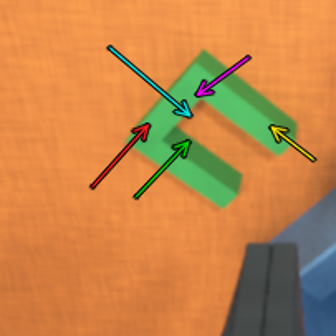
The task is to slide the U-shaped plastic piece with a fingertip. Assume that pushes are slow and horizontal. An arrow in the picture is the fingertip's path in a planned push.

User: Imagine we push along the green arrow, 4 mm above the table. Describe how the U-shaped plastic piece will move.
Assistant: It slides along with almost no turn.
